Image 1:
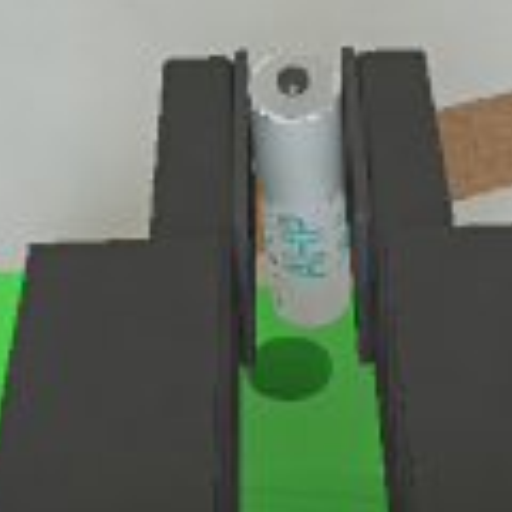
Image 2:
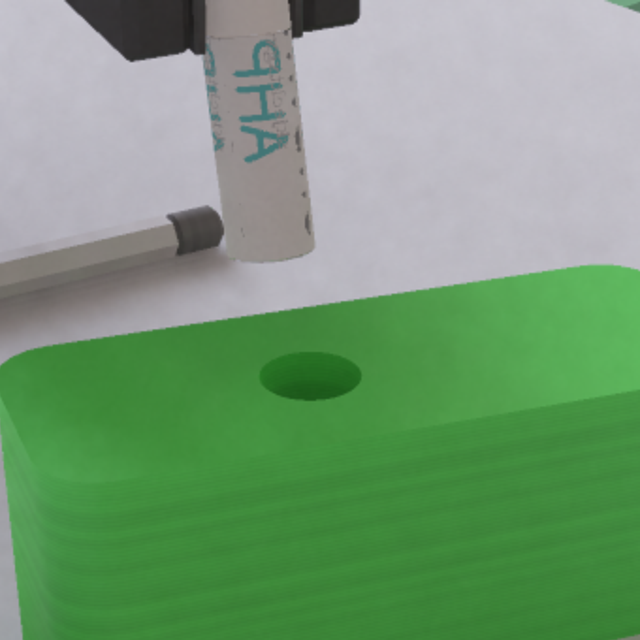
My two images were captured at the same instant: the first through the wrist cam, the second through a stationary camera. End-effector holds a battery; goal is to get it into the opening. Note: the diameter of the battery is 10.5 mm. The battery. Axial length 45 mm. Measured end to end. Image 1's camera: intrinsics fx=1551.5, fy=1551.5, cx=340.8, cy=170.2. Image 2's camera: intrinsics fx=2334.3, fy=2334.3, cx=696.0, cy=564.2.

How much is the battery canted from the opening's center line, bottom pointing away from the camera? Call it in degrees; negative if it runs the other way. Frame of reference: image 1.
14
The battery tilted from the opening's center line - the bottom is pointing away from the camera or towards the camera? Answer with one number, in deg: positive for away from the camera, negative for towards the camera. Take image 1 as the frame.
14
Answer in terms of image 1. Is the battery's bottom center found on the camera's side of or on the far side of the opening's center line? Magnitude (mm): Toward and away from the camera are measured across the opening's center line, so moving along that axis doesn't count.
camera's side, 2.4 mm
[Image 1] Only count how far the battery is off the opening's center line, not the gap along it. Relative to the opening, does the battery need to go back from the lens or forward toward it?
Back from the lens, 2.4 mm.
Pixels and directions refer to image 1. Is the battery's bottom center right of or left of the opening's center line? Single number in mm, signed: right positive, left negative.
3.5
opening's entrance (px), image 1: (289, 367)
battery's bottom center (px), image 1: (311, 294)
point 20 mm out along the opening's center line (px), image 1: (283, 264)
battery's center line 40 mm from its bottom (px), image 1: (295, 107)
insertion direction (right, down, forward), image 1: [0.02, 0.77, 0.63]
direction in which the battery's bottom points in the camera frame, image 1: [0.03, 0.60, 0.80]
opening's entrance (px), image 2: (310, 375)
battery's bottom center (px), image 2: (271, 253)
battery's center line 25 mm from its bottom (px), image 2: (246, 42)
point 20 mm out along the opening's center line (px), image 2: (306, 227)
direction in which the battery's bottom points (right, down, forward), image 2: [0.05, 0.93, 0.36]
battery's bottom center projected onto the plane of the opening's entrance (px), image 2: (275, 374)
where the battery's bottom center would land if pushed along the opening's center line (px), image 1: (314, 378)
